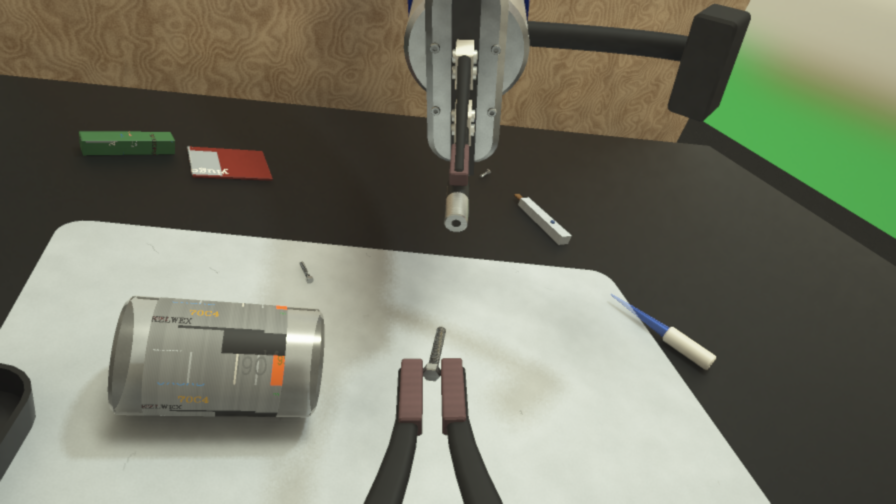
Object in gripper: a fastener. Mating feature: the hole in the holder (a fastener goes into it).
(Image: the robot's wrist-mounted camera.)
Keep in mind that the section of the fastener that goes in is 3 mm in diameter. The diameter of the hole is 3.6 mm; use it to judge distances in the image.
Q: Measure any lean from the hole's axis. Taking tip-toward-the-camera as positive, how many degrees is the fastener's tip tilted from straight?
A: -10 degrees

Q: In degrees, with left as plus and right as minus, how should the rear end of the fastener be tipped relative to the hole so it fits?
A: -6°

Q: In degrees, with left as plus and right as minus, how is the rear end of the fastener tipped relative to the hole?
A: +6°

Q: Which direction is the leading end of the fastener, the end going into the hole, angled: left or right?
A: right

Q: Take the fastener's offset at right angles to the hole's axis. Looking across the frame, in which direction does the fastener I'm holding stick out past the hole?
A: To the left.
